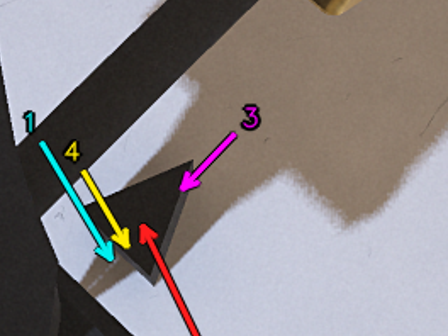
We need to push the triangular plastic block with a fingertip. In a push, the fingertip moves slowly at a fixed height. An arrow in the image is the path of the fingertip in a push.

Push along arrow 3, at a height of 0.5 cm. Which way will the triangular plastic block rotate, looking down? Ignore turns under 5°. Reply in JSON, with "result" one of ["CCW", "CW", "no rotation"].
{"result": "no rotation"}
